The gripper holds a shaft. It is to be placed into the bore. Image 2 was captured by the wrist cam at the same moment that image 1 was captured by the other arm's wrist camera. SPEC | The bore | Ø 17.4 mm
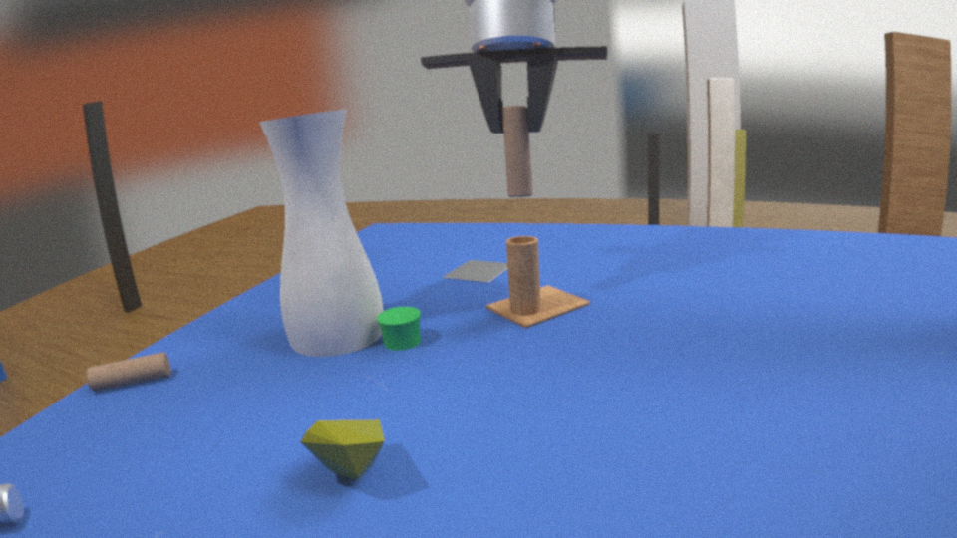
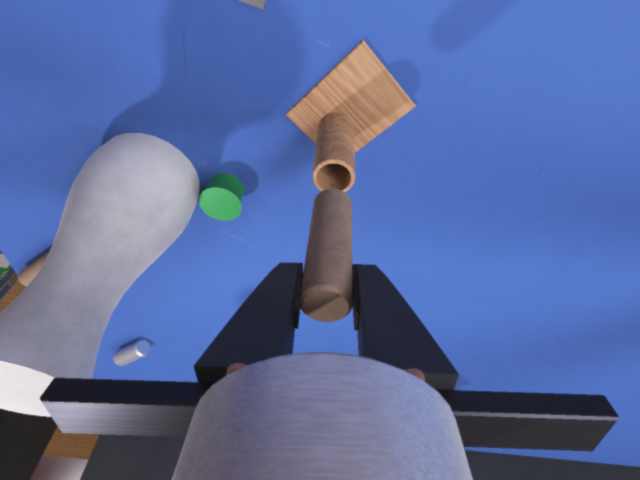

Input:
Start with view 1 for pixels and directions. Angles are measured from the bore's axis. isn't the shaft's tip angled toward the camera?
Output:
yes
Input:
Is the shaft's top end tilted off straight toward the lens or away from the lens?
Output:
Away from the lens, 7 degrees.
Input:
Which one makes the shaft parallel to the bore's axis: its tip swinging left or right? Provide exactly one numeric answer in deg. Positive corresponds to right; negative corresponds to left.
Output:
0
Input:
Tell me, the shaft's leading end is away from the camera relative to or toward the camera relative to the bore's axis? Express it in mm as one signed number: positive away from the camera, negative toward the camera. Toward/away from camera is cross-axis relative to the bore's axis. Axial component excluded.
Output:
+6.2
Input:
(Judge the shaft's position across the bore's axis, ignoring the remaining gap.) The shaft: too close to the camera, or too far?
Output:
Too far
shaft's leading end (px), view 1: (520,196)
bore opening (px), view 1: (521,239)
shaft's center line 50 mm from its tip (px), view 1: (515,120)
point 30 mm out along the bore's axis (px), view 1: (519,195)
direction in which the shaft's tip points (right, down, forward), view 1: [0.07, 0.98, 0.19]
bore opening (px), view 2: (333,178)
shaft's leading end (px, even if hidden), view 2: (332,203)
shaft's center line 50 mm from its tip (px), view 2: (327,285)
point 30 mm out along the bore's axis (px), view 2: (332,217)
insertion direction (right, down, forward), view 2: [0.05, -0.70, 0.71]
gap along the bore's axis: 28.0 mm
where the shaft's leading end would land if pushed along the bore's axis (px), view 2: (333,167)
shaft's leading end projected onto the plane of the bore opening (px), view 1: (522,237)
